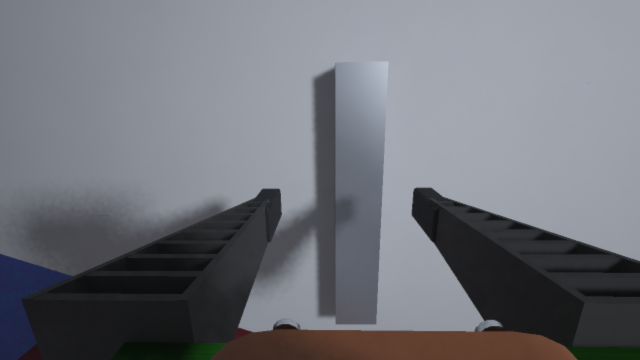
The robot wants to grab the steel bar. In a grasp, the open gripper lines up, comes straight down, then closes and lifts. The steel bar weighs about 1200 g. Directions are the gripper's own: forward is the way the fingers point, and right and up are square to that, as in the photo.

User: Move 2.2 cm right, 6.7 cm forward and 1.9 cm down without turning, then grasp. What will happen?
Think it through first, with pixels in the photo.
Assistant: Open fingertips: (324, 196) and (412, 196)
Their height above the table: 0.8 cm
Way in: clear.
The fingers overlap it by 1.5 cm from their tips.
Width at the pads: 3.3 cm
Once gripped, the pads press on it head-on.
Weight: about 1200 g
Center of mass: (356, 205), 0.6 cm horizontally from the middle of where it's gripped
The pads can hold that.
Answer: It's held firmly, and lifts cleanly.

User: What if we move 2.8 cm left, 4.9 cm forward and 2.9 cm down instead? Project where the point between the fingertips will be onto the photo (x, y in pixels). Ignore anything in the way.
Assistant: (303, 216)
